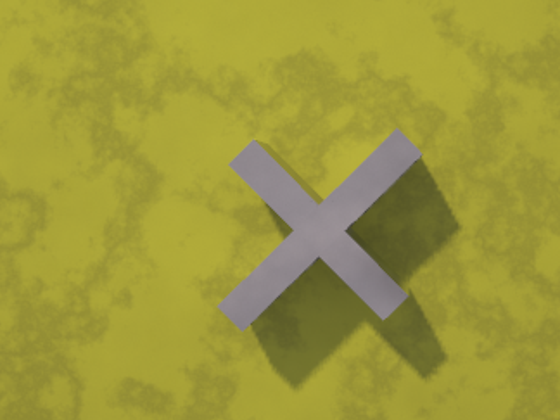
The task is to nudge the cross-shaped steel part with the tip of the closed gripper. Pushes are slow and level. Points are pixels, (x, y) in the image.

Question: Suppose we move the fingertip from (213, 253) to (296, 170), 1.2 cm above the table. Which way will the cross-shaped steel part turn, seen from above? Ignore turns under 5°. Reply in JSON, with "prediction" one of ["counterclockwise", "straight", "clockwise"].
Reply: {"prediction": "clockwise"}
